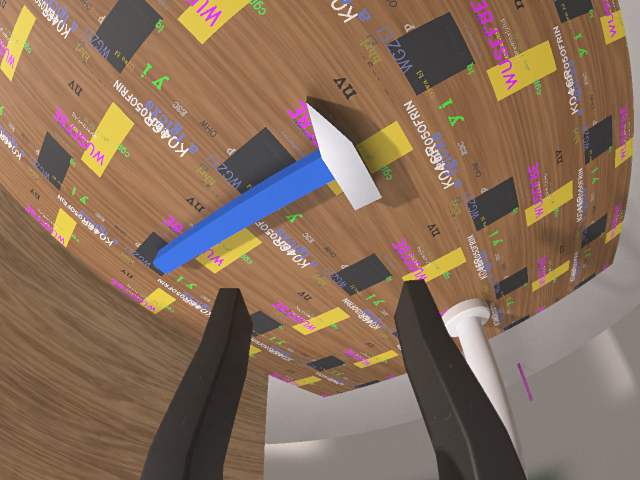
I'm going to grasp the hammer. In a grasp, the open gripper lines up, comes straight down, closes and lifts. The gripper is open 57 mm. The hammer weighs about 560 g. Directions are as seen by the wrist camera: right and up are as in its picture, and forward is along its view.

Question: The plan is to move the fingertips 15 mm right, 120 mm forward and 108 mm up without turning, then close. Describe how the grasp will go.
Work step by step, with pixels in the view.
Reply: Open fingertips: (304, 139) and (372, 137)
Their height above the table: 17 mm
Way in: clear.
The fingers overlap it by 11 mm from their tips.
Width at the pads: 33 mm
Once gripped, the pads press on it about 10° from head-on.
Weight: about 560 g
Center of mass: (327, 168), 31 mm horizontally from the middle of where it's gripped
The pads can hold that.
Answer: It's held firmly, and lifts cleanly.

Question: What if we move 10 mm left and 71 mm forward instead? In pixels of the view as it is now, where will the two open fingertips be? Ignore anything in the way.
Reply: (260, 280) and (352, 277)

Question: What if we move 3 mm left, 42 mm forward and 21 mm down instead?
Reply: (262, 326) and (370, 322)

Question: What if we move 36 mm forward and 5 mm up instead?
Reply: (264, 281) and (378, 276)

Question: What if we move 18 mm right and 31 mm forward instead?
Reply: (299, 293) and (415, 286)
